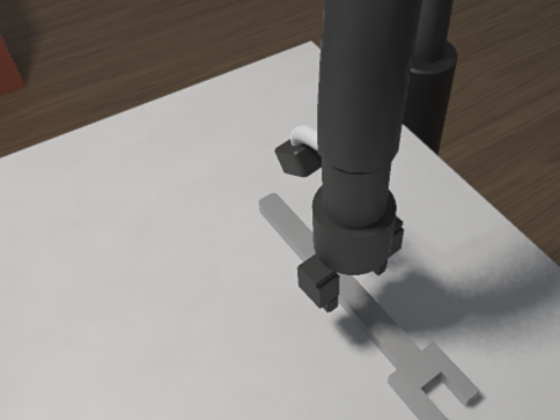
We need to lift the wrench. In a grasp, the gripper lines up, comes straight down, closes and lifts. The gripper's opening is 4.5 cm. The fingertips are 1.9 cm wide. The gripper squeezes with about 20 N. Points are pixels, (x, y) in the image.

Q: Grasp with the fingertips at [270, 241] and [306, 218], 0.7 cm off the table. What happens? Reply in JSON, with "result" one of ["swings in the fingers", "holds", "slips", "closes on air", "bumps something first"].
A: {"result": "swings in the fingers"}
